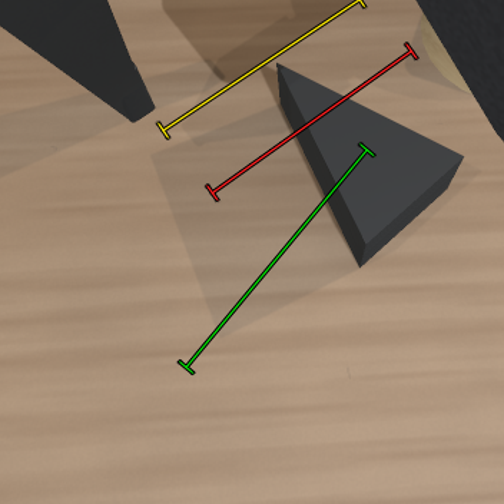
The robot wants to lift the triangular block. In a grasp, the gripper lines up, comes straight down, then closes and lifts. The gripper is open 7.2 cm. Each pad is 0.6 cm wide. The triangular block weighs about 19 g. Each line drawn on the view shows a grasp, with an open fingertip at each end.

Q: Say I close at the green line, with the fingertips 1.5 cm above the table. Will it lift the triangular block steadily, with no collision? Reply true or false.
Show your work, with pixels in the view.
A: Open fingertips: [186, 367] and [367, 149]
Way in: a finger hits the triangular block at [358, 126].
Answer: false
